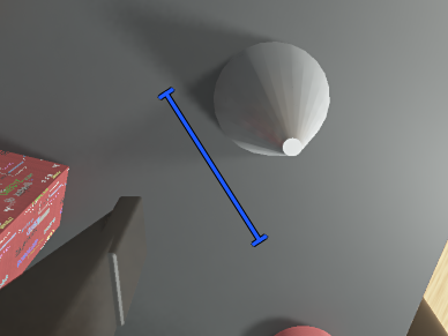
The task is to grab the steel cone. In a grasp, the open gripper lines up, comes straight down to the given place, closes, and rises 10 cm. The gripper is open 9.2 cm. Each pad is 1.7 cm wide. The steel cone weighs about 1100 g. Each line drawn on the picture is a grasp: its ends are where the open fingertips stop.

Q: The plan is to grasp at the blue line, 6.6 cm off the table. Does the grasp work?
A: No
